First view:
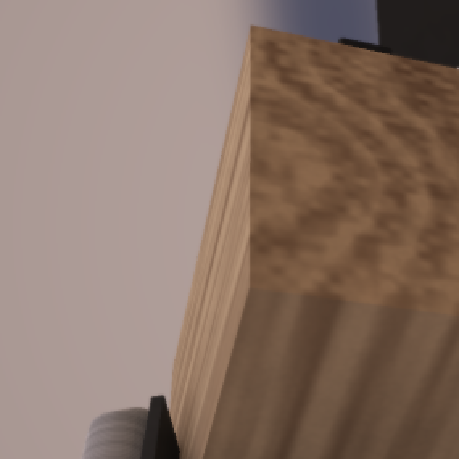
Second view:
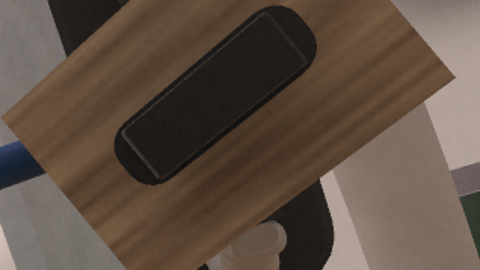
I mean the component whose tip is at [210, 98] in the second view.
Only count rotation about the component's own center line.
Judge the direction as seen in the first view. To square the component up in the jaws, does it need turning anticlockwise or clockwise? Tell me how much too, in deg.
Anticlockwise, 20°
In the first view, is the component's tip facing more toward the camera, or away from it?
Away
